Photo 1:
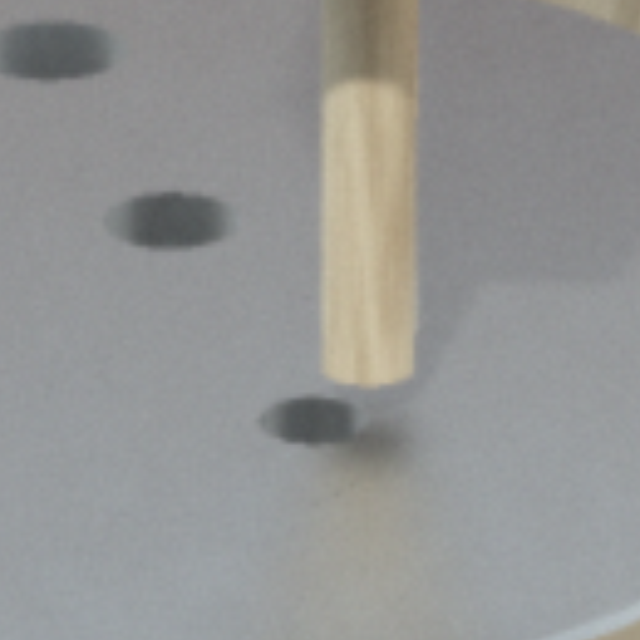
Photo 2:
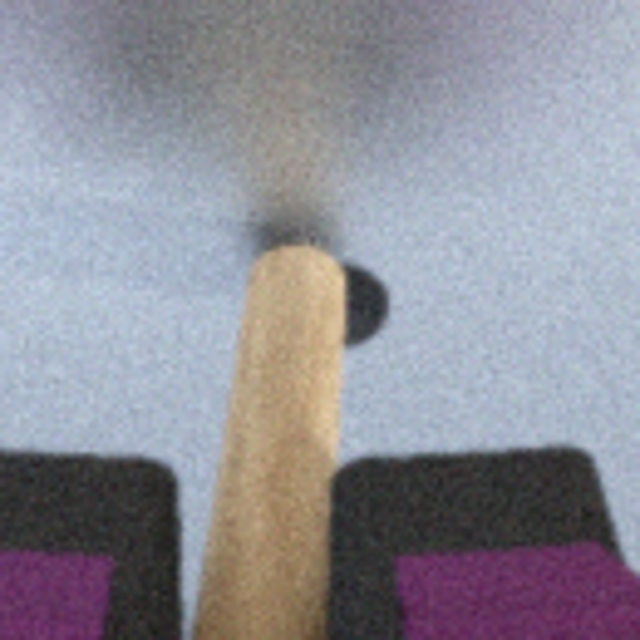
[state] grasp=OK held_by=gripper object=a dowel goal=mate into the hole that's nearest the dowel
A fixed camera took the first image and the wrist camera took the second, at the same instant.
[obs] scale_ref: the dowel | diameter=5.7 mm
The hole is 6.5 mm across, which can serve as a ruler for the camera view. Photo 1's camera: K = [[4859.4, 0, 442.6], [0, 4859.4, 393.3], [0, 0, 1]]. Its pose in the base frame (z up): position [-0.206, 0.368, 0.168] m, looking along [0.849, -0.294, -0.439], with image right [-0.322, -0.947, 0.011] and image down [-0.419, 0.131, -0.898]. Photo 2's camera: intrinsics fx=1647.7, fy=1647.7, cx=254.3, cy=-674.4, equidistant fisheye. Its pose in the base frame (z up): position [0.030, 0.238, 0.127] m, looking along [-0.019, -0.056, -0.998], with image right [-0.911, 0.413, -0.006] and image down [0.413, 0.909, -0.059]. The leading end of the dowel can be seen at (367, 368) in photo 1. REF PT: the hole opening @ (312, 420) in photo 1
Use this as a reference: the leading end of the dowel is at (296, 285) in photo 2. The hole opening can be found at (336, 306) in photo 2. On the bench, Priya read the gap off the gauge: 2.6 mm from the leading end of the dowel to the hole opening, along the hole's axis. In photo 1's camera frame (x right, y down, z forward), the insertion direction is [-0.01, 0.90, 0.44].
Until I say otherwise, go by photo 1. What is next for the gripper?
Swing the dowel's back end 4° nearer to the camera, pivoting on its tip. Move the dowel 3.4 mm to the left and 2.1 mm nearer to the camera. Then slide it straight in.
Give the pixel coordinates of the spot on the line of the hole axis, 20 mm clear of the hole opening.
(312, 117)
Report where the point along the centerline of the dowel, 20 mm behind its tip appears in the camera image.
(370, 56)
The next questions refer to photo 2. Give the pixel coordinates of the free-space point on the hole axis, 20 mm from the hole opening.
(351, 497)
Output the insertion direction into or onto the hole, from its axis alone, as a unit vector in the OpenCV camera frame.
[0.01, 0.06, 1.00]
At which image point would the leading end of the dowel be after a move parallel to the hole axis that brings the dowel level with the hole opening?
(295, 265)
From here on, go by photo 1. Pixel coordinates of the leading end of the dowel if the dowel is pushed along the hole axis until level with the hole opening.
(367, 405)
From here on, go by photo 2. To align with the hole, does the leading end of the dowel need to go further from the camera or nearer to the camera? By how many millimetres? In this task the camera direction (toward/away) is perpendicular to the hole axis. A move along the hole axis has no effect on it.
further, 3.2 mm
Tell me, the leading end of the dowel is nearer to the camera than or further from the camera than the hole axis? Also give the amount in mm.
nearer, 3.2 mm
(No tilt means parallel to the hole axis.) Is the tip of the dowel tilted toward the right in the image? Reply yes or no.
yes
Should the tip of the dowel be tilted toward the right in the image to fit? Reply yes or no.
no
